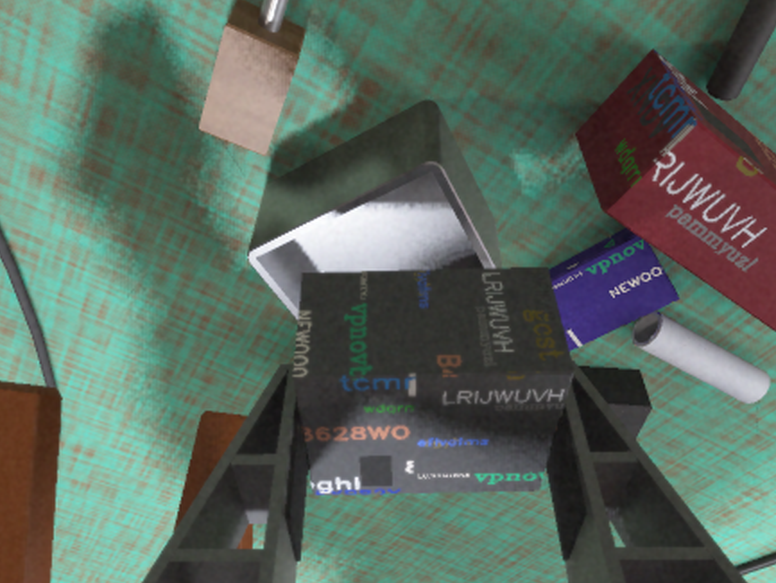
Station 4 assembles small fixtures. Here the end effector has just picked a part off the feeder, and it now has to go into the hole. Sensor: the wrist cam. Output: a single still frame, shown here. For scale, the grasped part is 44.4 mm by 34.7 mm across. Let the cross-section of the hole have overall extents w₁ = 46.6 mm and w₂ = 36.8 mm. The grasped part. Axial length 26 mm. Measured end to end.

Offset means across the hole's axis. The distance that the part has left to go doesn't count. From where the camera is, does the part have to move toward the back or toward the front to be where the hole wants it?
back
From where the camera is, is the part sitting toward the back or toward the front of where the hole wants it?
front
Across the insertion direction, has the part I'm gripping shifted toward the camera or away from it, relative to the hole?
It has shifted toward the camera.
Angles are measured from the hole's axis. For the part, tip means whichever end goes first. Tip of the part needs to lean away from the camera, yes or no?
Yes
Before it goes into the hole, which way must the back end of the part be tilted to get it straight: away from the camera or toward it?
The back end must be tilted 3° toward the camera.
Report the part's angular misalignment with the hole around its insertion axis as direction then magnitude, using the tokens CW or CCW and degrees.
CW 28
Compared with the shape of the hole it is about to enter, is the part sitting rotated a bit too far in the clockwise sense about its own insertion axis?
Yes
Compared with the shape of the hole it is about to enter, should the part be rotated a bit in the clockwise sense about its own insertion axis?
No
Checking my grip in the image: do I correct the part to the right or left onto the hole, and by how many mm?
Left, 9.6 mm
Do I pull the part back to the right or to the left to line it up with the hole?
left
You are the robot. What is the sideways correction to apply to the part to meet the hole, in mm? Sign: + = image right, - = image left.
-9.6 mm
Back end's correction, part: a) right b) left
b
